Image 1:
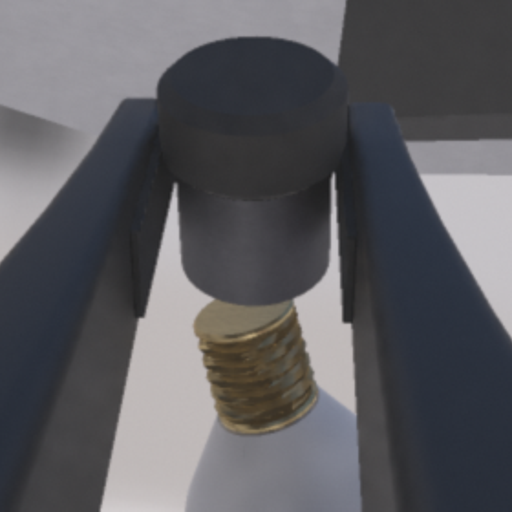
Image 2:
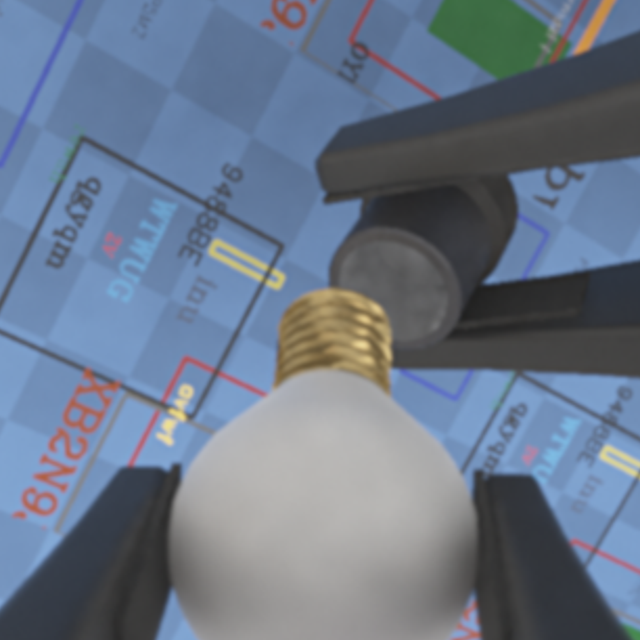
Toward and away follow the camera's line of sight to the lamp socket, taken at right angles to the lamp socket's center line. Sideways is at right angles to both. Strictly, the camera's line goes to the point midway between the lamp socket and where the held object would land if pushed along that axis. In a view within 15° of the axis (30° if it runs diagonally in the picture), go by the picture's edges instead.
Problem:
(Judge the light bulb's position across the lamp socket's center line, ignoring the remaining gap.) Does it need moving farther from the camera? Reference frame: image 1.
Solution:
No.
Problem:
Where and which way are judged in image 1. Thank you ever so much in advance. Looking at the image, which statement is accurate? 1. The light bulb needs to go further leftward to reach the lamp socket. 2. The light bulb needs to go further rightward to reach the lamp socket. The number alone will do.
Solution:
2
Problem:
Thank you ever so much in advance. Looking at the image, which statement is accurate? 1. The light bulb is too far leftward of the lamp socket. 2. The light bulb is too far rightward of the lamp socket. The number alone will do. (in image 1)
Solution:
1
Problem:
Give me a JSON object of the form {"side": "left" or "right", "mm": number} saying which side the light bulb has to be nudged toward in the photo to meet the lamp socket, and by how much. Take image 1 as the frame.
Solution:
{"side": "right", "mm": 1.8}
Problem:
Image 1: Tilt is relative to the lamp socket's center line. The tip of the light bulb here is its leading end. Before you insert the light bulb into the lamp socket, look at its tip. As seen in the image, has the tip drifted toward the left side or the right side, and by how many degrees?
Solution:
The left side, 13 degrees
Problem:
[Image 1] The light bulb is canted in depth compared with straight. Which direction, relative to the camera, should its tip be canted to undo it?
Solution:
Toward the camera
